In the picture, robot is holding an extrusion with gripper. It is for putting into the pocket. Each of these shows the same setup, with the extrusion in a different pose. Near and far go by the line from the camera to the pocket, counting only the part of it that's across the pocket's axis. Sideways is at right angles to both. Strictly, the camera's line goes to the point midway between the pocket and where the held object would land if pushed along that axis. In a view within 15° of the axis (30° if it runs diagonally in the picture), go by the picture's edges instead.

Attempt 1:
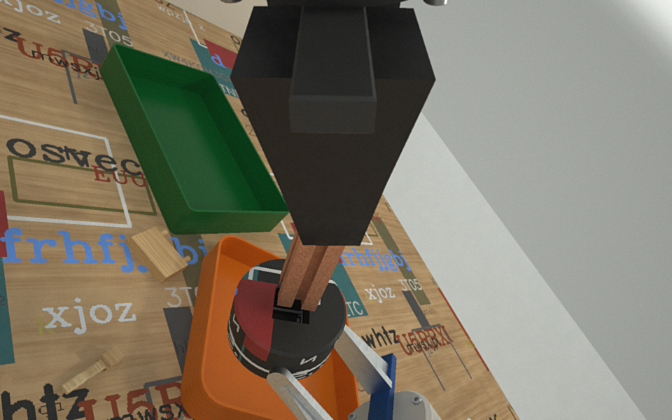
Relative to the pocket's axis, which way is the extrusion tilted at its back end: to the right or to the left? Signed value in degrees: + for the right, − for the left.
0
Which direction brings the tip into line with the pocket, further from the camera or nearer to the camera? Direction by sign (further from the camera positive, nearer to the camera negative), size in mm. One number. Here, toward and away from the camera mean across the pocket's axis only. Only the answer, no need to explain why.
0.0
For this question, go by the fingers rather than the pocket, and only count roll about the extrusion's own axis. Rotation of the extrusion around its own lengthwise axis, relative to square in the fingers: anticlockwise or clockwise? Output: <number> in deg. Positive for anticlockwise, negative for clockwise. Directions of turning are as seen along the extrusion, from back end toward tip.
0
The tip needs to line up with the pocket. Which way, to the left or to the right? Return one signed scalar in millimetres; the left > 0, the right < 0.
0.0
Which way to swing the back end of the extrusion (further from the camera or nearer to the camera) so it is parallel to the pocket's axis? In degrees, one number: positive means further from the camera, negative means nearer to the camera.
0
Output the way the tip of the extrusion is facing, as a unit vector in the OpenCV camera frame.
[-0.28, 0.69, 0.67]

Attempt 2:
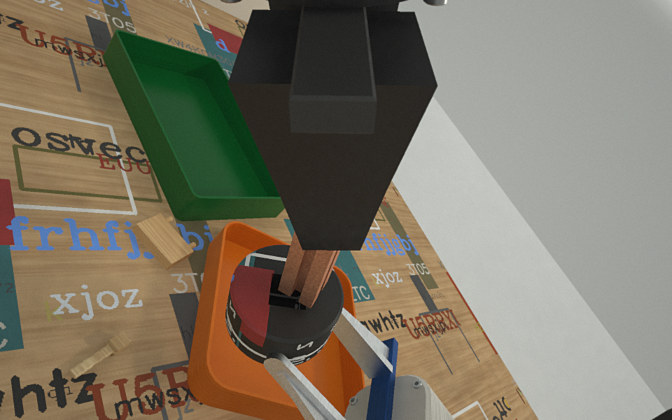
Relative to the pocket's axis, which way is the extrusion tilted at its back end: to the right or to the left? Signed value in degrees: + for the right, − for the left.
-1
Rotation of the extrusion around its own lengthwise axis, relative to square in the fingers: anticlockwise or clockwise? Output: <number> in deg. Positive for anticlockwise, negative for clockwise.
-25
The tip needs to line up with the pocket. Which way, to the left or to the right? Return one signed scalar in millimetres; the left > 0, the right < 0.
4.8
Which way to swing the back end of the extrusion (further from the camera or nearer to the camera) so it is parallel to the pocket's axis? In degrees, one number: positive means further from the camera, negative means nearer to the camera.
2
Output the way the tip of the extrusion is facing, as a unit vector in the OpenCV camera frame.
[-0.24, 0.64, 0.73]

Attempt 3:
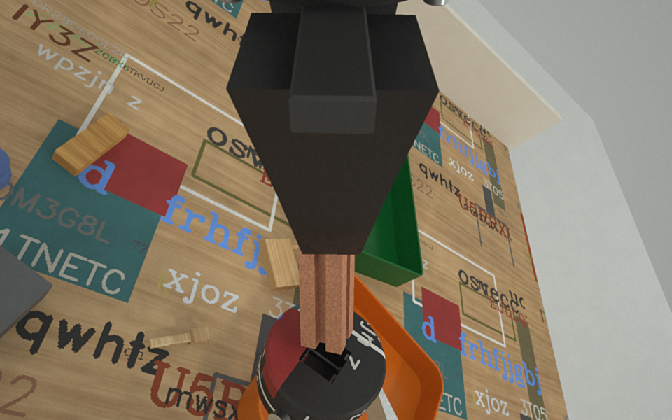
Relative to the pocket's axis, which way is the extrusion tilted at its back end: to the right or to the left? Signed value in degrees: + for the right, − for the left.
-24
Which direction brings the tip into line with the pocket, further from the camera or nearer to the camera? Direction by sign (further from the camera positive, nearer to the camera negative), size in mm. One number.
-0.2
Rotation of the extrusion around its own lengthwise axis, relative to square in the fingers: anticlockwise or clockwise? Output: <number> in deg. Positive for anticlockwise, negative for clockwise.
-18
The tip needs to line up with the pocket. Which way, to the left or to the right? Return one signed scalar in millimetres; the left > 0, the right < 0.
-2.7
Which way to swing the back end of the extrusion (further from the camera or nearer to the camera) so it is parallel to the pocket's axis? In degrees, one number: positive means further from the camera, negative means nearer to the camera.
-18
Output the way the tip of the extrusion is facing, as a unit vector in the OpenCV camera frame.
[-0.01, 0.93, 0.36]

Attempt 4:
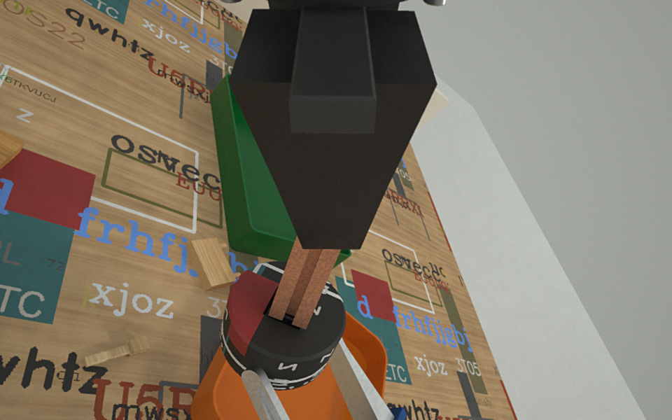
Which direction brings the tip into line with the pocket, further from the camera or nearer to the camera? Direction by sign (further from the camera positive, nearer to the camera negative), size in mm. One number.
2.0
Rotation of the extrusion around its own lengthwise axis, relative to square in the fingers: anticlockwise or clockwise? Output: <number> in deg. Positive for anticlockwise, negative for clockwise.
-13
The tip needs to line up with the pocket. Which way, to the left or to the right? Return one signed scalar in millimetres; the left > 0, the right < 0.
1.6
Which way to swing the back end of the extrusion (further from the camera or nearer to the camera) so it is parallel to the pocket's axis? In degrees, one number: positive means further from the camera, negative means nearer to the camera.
-6
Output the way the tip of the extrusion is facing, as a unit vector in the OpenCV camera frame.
[-0.32, 0.78, 0.54]

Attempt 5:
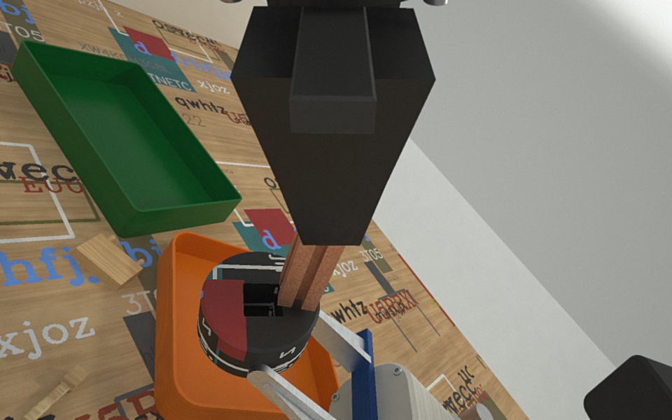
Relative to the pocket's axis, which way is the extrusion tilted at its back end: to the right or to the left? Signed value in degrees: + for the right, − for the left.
1
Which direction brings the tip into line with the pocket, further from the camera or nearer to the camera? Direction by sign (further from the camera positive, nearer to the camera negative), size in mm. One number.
-4.6
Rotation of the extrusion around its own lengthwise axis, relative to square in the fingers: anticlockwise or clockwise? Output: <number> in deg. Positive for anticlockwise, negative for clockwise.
0
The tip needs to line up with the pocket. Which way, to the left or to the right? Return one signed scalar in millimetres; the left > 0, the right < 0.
12.2
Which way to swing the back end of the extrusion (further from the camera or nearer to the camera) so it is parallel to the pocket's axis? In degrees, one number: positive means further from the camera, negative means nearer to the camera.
0
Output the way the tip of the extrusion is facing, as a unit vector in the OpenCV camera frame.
[-0.28, 0.69, 0.67]

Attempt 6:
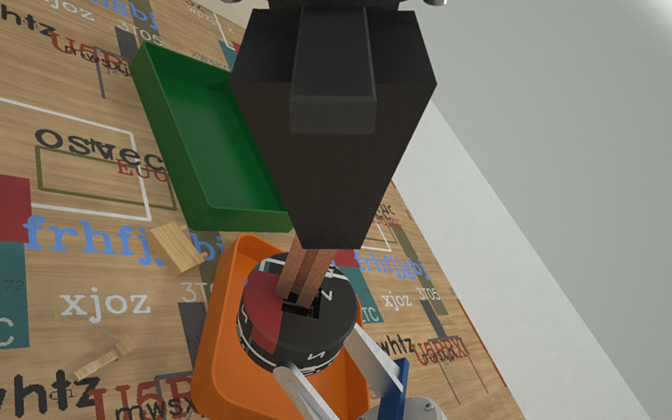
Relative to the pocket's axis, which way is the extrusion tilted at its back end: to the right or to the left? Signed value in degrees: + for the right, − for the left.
1
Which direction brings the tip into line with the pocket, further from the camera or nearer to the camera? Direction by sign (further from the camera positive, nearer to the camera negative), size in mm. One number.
-2.6
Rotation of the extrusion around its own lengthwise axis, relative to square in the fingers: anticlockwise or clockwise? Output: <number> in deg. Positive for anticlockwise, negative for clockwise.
-16
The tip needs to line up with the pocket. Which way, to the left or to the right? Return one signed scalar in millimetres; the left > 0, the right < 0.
-3.5
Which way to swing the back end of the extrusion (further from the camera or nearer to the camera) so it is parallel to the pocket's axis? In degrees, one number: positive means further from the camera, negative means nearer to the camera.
3
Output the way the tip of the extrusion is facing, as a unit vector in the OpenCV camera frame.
[-0.28, 0.65, 0.71]

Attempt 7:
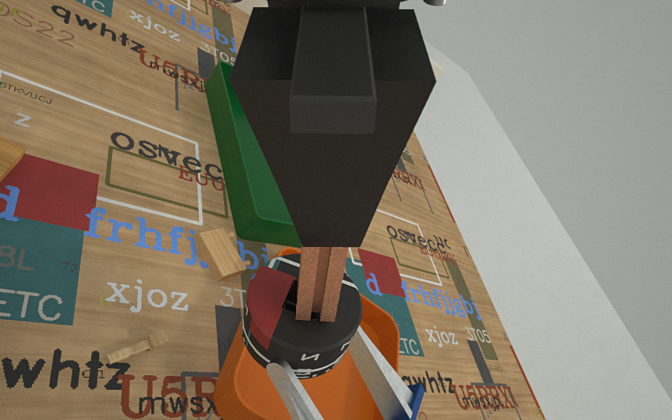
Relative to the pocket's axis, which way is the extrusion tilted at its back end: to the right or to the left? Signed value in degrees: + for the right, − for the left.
-8
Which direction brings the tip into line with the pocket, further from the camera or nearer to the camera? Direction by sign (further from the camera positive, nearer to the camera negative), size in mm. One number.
3.1
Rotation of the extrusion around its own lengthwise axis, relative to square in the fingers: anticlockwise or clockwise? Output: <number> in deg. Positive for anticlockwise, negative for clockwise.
0
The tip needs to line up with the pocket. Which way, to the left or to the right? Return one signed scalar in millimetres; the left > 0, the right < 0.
4.5
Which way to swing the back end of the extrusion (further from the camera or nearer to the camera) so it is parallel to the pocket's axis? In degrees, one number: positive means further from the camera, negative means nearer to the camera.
-2
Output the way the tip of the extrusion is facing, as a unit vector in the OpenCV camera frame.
[-0.12, 0.78, 0.62]

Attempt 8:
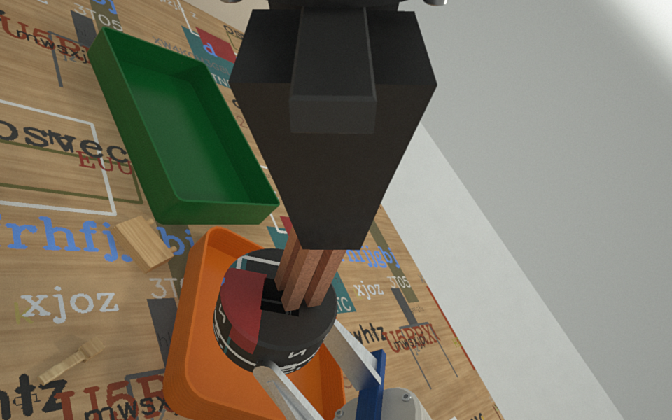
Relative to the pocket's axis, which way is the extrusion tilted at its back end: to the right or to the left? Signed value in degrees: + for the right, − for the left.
-2
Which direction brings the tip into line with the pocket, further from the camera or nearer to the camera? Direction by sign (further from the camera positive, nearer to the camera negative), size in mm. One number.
-3.5
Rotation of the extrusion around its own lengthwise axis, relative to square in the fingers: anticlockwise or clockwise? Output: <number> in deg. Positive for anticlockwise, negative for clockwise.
22
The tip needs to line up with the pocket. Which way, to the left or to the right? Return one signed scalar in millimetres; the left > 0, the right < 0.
5.1
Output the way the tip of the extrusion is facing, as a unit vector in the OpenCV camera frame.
[-0.28, 0.69, 0.67]
